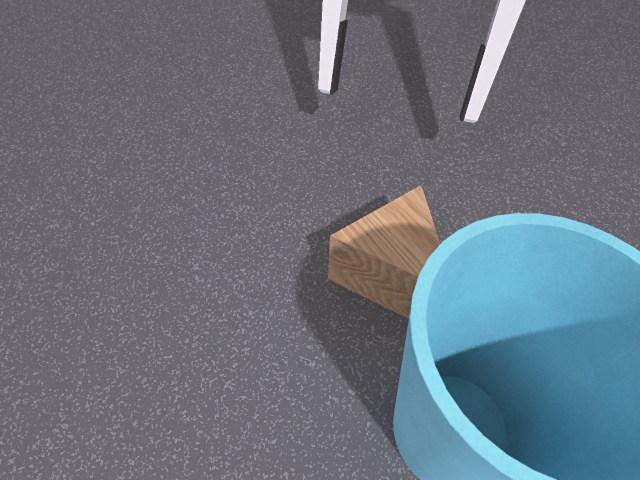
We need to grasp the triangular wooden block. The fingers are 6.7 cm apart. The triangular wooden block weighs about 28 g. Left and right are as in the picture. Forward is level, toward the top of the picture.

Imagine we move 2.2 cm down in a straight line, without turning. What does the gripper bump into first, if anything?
Nothing
